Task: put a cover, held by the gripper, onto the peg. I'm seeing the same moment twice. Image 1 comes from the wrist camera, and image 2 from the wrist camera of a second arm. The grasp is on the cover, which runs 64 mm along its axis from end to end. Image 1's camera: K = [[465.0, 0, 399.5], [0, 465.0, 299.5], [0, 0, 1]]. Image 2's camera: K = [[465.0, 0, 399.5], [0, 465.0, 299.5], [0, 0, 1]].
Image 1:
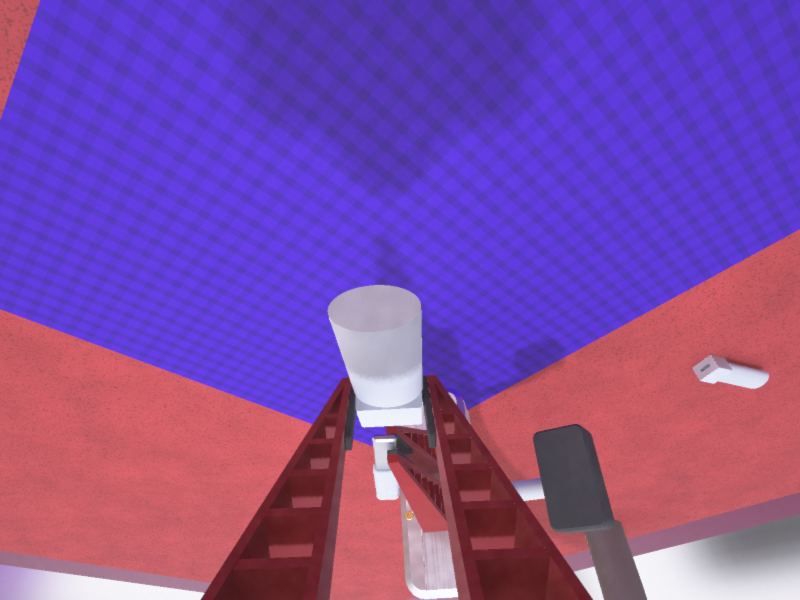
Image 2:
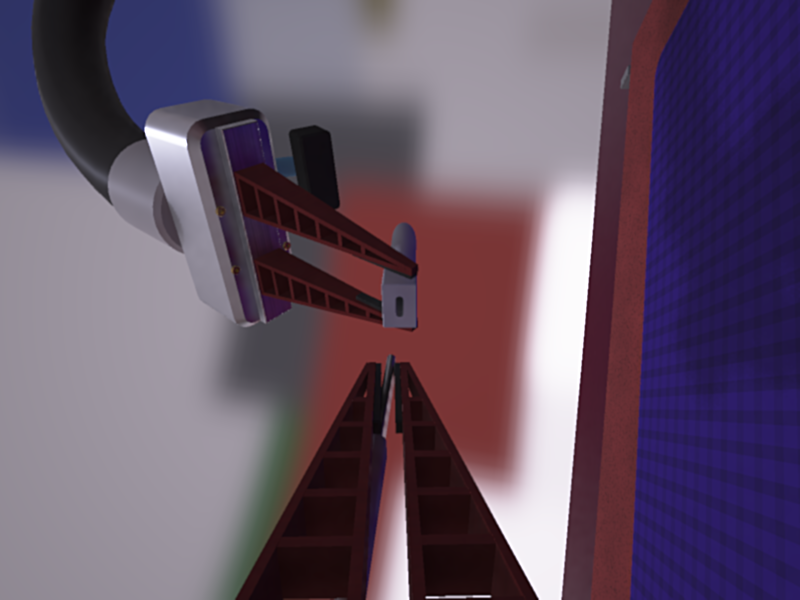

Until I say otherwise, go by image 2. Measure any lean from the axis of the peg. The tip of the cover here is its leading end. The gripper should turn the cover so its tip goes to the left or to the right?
So the tip goes to the left.
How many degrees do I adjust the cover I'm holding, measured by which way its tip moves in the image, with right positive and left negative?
-3.3°
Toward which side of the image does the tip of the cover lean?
Right
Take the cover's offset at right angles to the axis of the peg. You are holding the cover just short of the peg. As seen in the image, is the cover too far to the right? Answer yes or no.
No
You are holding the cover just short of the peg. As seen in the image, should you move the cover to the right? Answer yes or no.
Yes
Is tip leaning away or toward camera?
toward
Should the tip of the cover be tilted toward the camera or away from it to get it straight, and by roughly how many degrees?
Away from the camera, 3.6°
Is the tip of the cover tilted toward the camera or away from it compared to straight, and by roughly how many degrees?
Toward the camera, 3.6°
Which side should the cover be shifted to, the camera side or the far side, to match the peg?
The far side, 3.1 mm.
